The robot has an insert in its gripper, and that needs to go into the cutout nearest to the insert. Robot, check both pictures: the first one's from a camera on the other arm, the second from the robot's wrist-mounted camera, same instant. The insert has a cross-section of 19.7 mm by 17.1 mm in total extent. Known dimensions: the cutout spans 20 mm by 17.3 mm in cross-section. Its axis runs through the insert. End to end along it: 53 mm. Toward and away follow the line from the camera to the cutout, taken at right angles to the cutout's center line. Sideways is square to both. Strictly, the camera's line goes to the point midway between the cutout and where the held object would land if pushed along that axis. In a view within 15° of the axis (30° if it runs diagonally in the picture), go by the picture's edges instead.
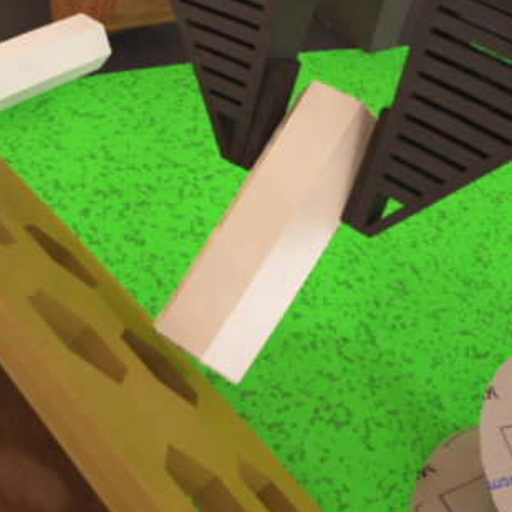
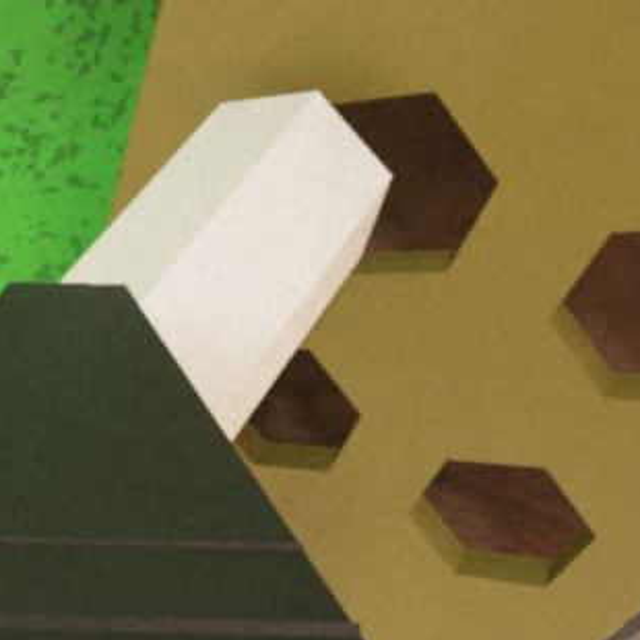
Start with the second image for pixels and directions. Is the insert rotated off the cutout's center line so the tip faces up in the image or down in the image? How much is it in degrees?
Up, 12 degrees
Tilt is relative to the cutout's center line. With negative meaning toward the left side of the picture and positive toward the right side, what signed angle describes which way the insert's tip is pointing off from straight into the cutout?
+4°
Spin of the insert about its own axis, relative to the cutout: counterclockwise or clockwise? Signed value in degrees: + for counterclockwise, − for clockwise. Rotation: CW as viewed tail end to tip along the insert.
3
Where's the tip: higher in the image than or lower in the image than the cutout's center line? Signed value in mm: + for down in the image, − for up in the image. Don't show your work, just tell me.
-1
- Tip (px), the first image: (192, 355)
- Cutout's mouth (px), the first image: (160, 366)
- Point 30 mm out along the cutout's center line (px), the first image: (283, 236)
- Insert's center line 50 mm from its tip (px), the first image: (338, 123)
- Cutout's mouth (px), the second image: (386, 190)
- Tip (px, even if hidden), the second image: (294, 178)
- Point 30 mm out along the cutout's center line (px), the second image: (267, 355)
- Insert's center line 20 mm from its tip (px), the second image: (188, 312)
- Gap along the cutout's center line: 4 mm
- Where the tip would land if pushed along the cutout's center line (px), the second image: (309, 161)
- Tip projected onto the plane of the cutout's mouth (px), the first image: (176, 371)
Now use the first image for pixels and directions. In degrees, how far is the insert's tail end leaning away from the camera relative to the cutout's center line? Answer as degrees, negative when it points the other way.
7
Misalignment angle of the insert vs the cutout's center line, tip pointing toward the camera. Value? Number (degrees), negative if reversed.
7
